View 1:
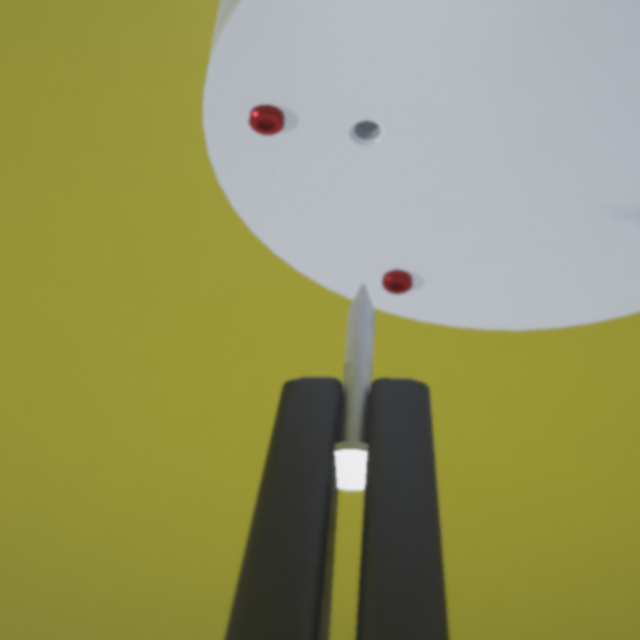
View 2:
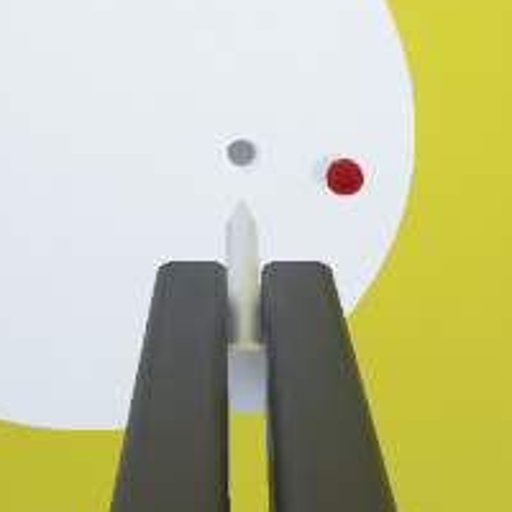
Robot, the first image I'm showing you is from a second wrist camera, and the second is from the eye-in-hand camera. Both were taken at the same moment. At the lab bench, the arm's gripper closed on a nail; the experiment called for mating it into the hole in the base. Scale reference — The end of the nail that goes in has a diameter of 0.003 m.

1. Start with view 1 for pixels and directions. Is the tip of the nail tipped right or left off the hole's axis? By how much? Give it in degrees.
1° right

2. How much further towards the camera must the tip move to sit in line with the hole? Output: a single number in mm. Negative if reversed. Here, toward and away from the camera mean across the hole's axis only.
4.3

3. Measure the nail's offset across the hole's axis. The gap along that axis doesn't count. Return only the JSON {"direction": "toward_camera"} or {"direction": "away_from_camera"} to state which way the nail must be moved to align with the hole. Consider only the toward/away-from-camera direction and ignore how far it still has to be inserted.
{"direction": "toward_camera"}

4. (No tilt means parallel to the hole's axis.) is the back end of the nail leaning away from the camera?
no
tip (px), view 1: (363, 284)
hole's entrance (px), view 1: (367, 133)
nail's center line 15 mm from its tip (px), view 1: (357, 384)
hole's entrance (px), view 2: (240, 155)
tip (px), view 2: (241, 200)
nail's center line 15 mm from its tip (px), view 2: (244, 295)
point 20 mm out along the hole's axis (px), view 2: (243, 239)
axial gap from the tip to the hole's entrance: 20.0 mm
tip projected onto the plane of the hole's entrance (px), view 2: (239, 121)
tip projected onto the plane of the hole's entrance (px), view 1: (369, 157)
